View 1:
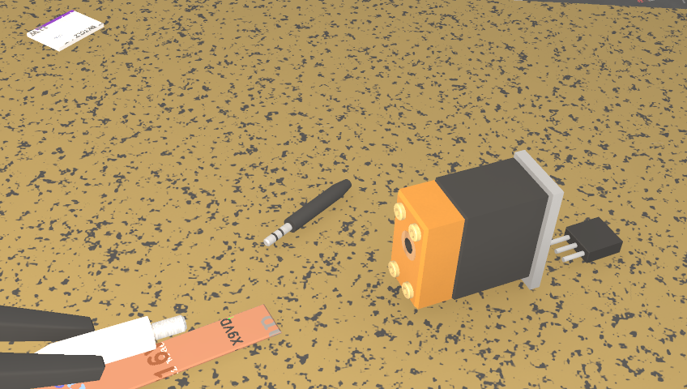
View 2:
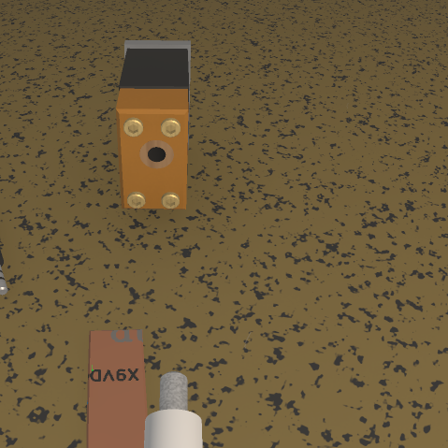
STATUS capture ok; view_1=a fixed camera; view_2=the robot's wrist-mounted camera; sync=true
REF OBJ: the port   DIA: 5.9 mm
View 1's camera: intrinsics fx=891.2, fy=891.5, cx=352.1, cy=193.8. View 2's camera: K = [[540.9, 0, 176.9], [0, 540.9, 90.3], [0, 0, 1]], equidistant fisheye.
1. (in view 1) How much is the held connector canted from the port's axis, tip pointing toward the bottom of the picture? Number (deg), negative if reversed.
-0.3
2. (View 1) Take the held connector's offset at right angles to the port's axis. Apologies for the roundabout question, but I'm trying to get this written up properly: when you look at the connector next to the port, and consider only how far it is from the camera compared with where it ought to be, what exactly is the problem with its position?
It's too close to the camera
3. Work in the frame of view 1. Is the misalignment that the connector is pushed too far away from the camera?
No
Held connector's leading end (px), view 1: (185, 322)
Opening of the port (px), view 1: (408, 245)
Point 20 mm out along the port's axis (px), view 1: (357, 260)
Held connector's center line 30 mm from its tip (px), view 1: (91, 350)
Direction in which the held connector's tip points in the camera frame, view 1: [0.91, -0.24, 0.33]
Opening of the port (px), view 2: (156, 154)
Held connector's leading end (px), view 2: (173, 376)
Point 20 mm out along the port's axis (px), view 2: (154, 192)
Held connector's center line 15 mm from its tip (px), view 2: (173, 439)
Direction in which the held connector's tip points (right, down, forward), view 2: [0.00, -0.46, 0.89]
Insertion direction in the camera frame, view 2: [0.00, -0.45, 0.89]
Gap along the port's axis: 83.6 mm
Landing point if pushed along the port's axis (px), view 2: (175, 153)
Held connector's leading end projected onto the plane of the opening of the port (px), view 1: (416, 255)
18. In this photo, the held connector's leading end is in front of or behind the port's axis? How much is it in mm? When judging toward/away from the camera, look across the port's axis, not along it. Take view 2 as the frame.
In front, 0.8 mm
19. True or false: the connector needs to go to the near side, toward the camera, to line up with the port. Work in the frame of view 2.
False
